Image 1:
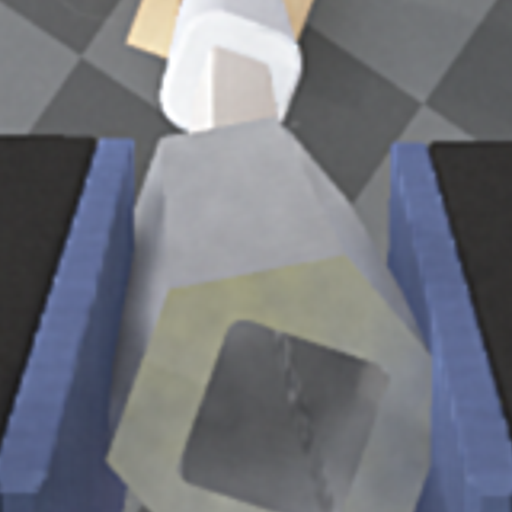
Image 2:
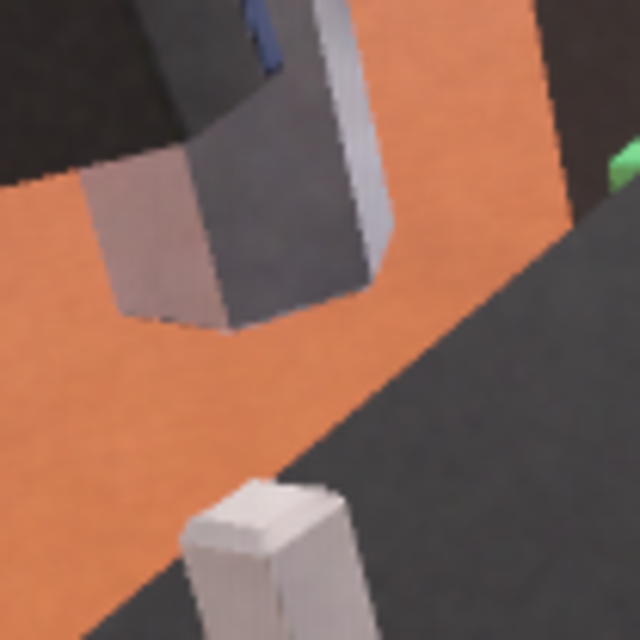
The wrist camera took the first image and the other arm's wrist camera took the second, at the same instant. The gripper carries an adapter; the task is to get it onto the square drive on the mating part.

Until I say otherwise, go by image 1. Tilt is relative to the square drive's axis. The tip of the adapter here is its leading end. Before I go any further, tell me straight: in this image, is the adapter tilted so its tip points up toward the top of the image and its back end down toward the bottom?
No
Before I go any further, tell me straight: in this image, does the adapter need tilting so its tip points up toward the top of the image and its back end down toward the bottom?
Yes
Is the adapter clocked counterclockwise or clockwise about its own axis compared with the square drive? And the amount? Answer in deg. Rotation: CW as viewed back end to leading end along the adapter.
0 degrees
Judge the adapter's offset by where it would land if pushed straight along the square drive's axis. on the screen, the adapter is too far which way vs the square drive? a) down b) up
b
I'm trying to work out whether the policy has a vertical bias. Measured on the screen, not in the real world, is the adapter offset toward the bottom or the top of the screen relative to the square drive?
Top
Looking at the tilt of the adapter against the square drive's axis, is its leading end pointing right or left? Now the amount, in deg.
left, 3 degrees
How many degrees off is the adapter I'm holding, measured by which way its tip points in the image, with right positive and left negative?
-3°
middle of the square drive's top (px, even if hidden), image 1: (235, 226)
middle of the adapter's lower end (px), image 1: (235, 224)
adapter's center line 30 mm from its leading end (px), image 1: (276, 393)
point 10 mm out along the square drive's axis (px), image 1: (236, 270)
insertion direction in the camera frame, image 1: [-0.04, -0.05, 1.00]
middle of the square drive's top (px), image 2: (257, 503)
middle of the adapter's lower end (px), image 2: (260, 273)
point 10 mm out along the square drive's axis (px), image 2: (205, 312)
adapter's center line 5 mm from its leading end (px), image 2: (234, 170)
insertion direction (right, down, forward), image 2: [0.16, 0.83, 0.54]
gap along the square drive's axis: 11.7 mm
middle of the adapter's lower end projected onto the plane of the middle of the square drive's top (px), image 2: (317, 499)
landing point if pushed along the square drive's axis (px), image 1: (234, 178)
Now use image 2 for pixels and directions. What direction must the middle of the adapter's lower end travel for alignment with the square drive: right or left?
left
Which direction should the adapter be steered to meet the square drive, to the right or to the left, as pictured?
It should be steered to the left.
